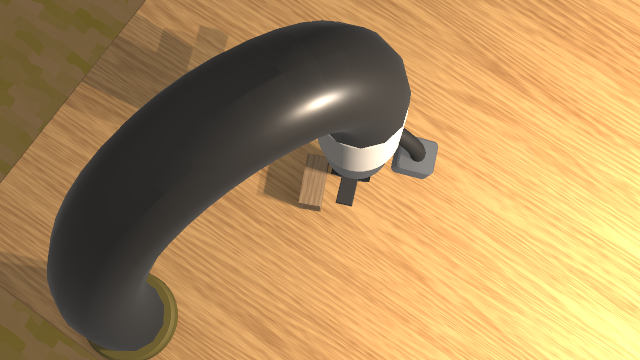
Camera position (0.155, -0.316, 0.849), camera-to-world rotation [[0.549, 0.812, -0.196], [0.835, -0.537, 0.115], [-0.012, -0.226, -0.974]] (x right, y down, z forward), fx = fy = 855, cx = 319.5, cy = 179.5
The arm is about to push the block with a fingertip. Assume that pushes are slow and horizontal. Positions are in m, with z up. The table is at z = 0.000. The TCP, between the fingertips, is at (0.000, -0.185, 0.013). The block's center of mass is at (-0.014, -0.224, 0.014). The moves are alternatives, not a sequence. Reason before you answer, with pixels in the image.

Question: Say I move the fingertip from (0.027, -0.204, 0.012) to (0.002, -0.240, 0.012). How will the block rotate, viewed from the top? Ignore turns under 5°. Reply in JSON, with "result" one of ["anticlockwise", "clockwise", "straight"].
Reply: Center of mass: (314, 182)
Path: (353, 205) to (309, 205)
Looking along the push, its line passes 0.022 m left of the center of mass.
Pushing on the left turns it clockwise.
Answer: {"result": "clockwise"}

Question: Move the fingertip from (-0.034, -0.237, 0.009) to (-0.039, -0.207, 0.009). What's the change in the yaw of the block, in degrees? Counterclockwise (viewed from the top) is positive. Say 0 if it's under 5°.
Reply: Center of mass: (314, 182)
Path: (292, 174) to (314, 154)
Looking along the push, its line passes 0.022 m left of the center of mass.
Pushing on the left turns it clockwise.
Answer: -21

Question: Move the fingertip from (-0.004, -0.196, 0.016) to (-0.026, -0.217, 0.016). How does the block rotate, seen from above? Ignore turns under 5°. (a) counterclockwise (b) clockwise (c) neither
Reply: Center of mass: (314, 182)
Path: (342, 175) to (312, 168)
Looking along the push, its line passes 0.013 m right of the center of mass.
Pushing on the right turns it counterclockwise.
Answer: a

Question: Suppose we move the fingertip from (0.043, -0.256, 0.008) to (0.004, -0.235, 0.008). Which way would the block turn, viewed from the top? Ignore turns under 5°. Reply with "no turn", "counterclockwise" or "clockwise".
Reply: Center of mass: (314, 182)
Path: (317, 247) to (315, 204)
Looking along the push, its line passes 0.001 m left of the center of mass.
That leaves almost no lever to turn it.
Answer: no turn
